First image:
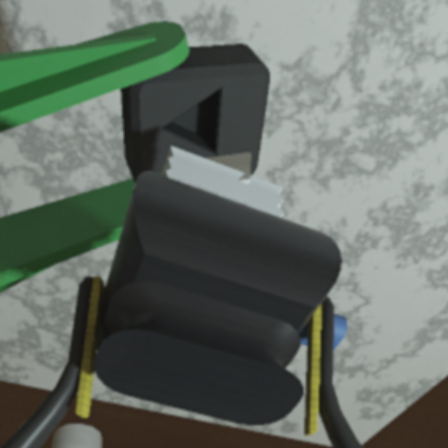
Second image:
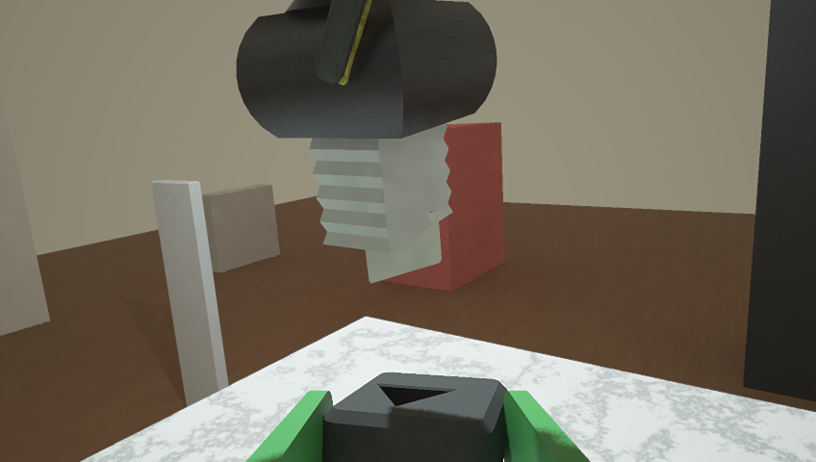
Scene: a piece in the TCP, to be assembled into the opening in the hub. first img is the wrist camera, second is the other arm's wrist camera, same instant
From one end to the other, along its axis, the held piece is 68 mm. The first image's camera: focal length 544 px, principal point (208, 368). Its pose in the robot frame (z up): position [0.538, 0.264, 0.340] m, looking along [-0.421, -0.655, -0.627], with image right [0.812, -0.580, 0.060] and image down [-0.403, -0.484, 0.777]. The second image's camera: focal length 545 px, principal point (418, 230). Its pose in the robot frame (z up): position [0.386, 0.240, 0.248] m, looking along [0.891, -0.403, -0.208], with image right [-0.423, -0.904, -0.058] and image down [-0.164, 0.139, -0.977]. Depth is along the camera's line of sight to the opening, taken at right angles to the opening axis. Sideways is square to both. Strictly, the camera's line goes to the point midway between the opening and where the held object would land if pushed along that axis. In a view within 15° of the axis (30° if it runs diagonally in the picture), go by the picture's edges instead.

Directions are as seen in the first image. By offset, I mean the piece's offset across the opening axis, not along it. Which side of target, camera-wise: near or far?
Near.
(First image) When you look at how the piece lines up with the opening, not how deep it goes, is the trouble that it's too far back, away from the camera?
No
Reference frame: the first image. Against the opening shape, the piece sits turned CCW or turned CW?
CW
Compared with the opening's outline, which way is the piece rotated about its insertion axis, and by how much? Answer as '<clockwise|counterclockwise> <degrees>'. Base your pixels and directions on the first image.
clockwise 16
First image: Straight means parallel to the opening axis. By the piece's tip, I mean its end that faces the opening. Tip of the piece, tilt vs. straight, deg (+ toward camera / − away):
-12°
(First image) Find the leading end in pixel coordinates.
(217, 175)
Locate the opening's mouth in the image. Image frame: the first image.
(200, 125)
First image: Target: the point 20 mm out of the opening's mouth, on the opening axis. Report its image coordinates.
(222, 160)
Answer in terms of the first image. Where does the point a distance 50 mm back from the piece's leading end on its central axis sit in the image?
(205, 312)
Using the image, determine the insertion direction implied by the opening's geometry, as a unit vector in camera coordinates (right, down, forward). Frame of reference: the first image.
[-0.31, -0.75, 0.58]
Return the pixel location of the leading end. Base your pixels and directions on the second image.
(395, 266)
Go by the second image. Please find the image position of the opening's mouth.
(410, 392)
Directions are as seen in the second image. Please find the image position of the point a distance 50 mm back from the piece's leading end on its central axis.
(371, 41)
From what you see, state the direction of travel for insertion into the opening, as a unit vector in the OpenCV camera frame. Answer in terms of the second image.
[-0.01, 1.00, -0.04]
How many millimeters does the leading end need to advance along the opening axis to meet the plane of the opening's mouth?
30 mm
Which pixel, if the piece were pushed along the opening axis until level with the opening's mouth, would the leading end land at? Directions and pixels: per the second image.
(394, 397)
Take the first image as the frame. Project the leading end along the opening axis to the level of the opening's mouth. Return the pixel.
(183, 118)
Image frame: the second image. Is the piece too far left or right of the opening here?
left
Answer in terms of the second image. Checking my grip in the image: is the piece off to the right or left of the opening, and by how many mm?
Left, 4 mm
